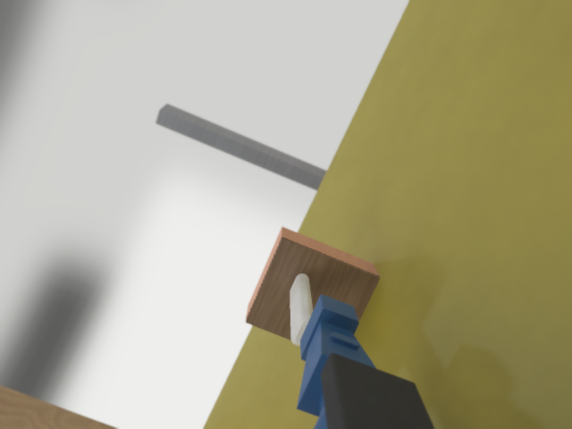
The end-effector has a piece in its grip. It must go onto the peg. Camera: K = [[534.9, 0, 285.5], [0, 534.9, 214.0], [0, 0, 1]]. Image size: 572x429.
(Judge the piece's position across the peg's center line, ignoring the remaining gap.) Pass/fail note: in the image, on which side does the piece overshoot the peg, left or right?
Right
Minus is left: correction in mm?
-9.1 mm
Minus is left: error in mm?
9.1 mm
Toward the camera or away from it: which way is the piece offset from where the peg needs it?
Toward
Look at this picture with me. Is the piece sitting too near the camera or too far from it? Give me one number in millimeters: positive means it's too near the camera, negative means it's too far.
+7.6 mm
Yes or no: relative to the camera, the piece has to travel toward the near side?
No
